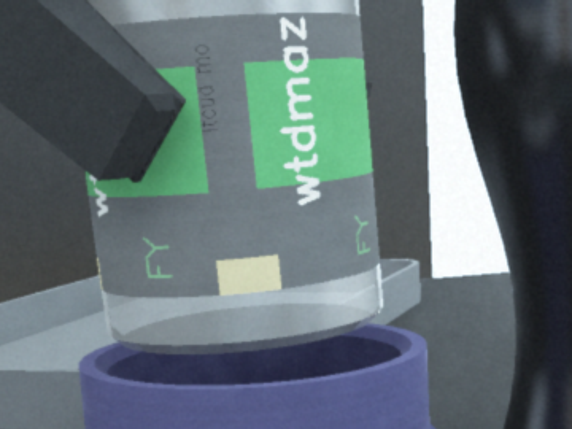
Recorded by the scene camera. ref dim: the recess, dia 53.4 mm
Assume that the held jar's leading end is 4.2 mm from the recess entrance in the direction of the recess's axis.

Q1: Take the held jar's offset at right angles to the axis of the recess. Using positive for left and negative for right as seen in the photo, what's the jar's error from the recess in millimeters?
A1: +1.1 mm

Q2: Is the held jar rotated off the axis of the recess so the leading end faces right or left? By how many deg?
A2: right, 2°

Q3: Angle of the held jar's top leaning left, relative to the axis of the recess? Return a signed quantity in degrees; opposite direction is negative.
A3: 2

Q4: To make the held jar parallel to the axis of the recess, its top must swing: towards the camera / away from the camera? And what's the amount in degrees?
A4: 0°
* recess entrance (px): (255, 349)
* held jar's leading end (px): (248, 326)
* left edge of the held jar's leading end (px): (120, 338)
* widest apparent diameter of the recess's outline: 295 px
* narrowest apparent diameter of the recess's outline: 55 px
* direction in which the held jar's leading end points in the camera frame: [0.07, 0.97, 0.23]
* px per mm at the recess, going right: 5.5
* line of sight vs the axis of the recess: 79°
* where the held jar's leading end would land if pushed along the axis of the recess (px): (249, 349)
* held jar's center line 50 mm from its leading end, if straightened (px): (228, 43)
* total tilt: 2°
